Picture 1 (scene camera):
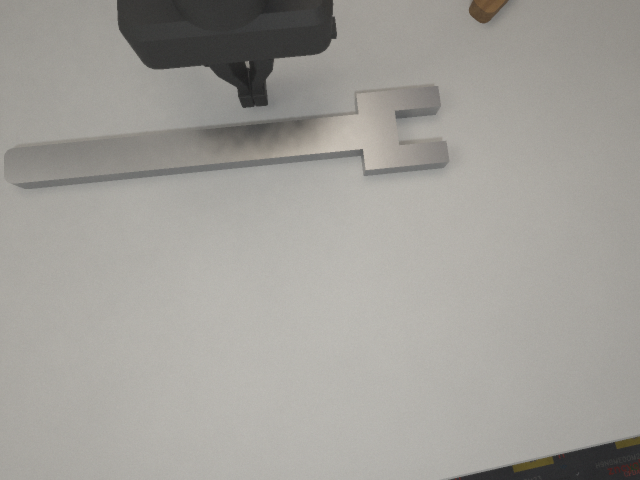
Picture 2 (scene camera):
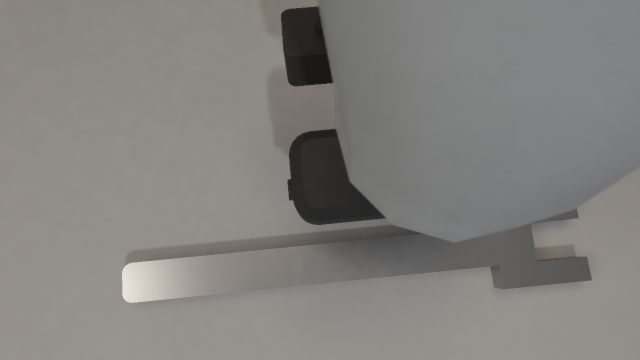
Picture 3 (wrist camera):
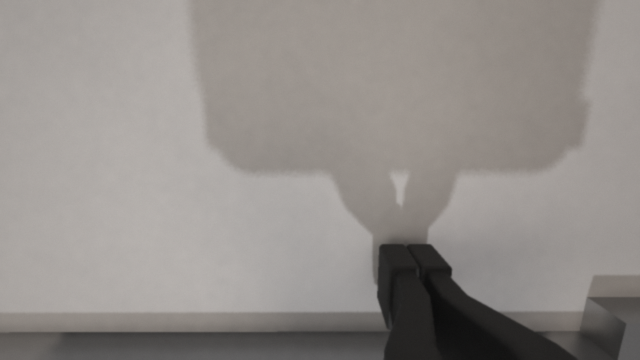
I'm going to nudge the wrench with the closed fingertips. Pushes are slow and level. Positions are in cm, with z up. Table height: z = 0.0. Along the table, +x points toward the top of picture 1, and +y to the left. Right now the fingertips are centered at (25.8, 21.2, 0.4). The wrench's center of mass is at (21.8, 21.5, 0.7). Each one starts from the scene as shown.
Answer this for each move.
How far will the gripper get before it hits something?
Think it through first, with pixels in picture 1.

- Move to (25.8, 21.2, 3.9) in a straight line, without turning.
Path of the gripper's tip: (253, 92) to (246, 66)
Height above the table: 0.4 cm to 3.9 cm
Nothing is in the way.
Answer: All the way

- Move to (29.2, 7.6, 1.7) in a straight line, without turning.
Path of the gripper's tip: (253, 92) to (452, 36)
Height above the table: 0.4 cm to 1.7 cm
Nothing is in the way.
Answer: All the way

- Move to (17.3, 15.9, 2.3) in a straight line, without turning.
Path of the gripper's tip: (253, 92) to (331, 206)
Height above the table: 0.4 cm to 2.3 cm
After 1.9 cm, a finger hits the wrench at (270, 126).
Answer: About 1.9 cm
